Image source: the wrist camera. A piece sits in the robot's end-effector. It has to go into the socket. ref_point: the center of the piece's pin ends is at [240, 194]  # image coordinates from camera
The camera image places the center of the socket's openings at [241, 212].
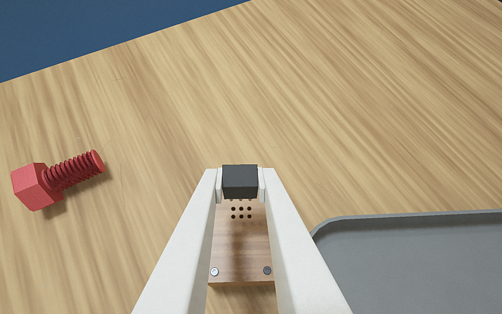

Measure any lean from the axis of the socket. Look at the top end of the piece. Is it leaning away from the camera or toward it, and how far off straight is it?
Toward the camera, 2 degrees

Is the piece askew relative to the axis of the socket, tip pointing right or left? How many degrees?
0 degrees

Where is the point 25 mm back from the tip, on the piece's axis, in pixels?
[240, 177]

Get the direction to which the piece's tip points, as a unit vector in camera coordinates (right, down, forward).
[-0.02, 0.44, 0.90]

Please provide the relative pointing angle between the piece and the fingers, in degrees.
49 degrees

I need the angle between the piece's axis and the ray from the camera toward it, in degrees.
18 degrees

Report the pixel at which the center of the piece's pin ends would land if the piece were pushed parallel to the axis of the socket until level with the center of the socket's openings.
[240, 211]
